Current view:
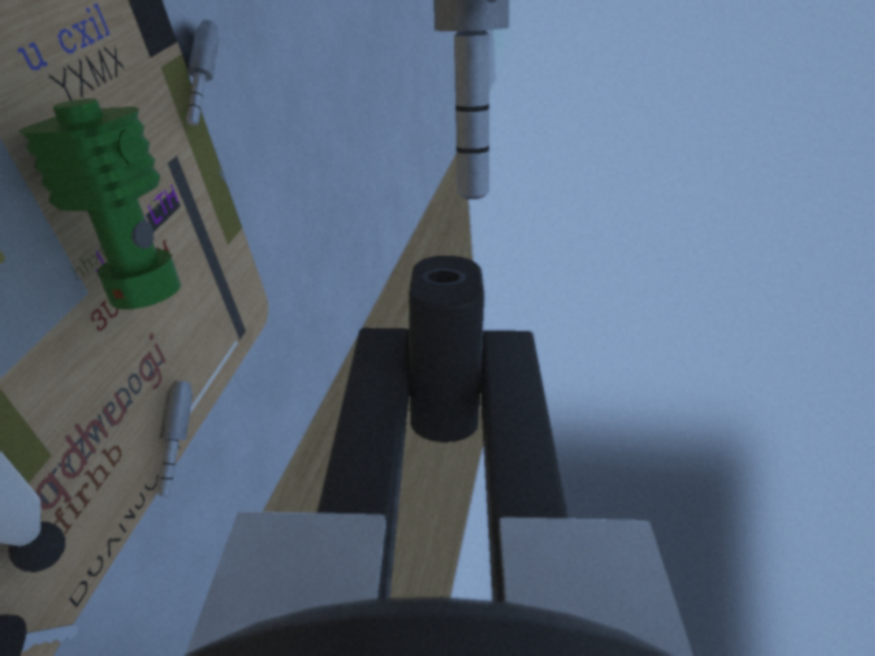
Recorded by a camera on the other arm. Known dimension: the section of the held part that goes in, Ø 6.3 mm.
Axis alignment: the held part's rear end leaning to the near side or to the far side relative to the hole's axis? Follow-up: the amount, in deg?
Near side, 1°

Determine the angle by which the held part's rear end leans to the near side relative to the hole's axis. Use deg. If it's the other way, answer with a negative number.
1
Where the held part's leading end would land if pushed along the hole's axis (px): (470, 277)
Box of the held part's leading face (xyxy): [462, 193, 484, 199]
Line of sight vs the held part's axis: 74°

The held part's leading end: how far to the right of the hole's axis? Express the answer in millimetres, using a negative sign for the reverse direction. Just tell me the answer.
5.5

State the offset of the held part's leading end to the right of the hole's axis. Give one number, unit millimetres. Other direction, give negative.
5.5
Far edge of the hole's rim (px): (444, 271)
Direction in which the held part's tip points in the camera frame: [0.04, 0.88, 0.47]
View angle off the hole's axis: 68°

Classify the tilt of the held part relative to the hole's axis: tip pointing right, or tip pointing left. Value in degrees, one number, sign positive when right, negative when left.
3

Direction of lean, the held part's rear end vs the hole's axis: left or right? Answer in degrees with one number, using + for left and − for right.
3
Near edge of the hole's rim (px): (443, 283)
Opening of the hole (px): (443, 276)
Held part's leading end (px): (473, 196)
